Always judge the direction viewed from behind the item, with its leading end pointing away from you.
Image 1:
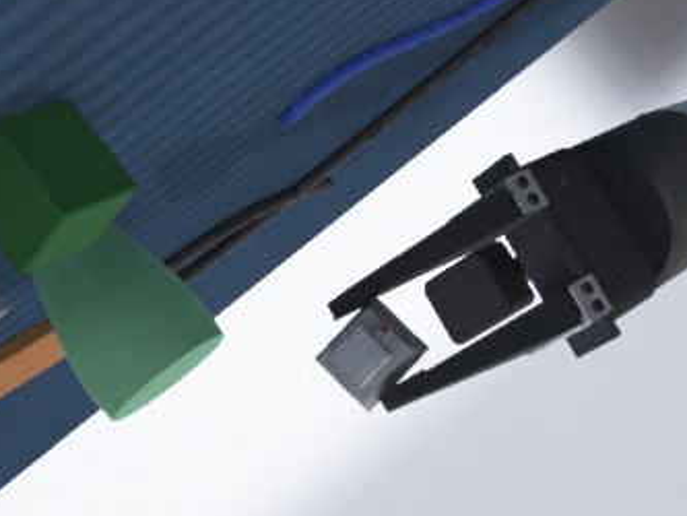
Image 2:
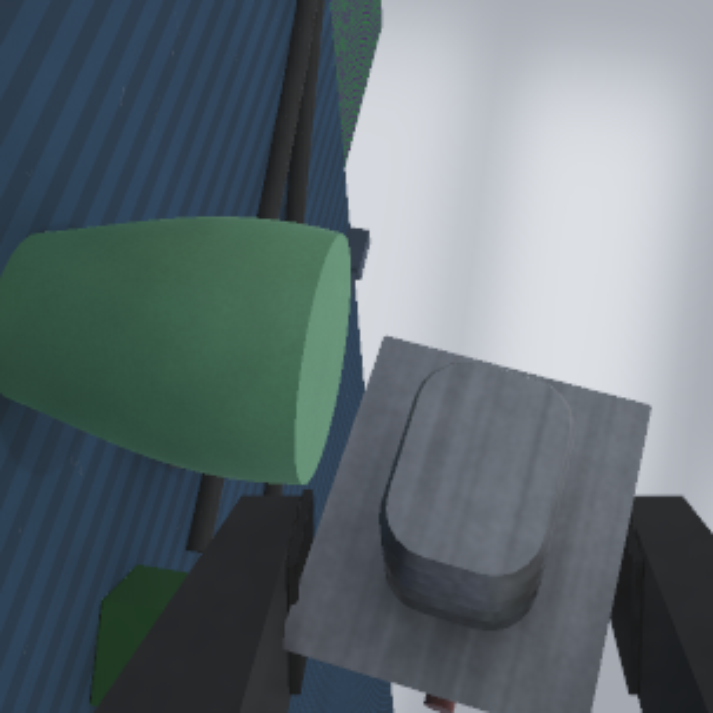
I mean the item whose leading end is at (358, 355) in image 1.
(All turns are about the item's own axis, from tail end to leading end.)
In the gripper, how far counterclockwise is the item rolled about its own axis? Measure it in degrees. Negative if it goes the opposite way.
-16

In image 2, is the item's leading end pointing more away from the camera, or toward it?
away

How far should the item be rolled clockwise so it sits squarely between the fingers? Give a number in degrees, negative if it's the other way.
-16
